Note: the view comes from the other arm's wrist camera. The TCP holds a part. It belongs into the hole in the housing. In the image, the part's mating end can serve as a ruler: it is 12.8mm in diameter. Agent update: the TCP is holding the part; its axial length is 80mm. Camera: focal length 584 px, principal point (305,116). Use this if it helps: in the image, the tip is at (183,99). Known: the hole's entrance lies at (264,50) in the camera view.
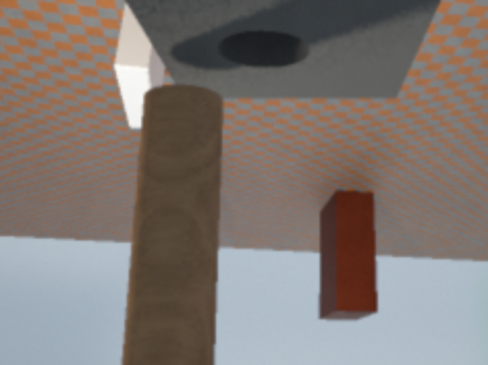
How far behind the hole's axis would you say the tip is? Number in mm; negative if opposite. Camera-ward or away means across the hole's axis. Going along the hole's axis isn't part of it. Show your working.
Tip at (183,99), hole at (264,50)
Gap along the axis ≈ 6.2 mm
Pushed straight in, it lands at (186,64)
Its miss has a component of 17.9 px away from the viewer
Scale that way ≈ 2.41 px/mm
Offset = 17.9 / 2.41 = 7.4 mm
=> 7.4

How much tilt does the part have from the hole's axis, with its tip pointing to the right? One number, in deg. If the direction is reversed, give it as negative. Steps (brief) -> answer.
Tip at (183,99)
30 mm back along its center line: (172,291)
If it were straight, that would be at (171,291)
The difference has a component of 2.1 px to the right
At about 6.97 px/mm, that's 2.1 / 6.97 = 0.3 mm
Its tail end leans asin(0.3 / 30) = 1° that way, so its tip points to the left
=> -1
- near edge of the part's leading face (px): (182,84)
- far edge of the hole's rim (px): (260,67)
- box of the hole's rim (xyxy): [217, 30, 309, 67]
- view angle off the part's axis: 69 degrees
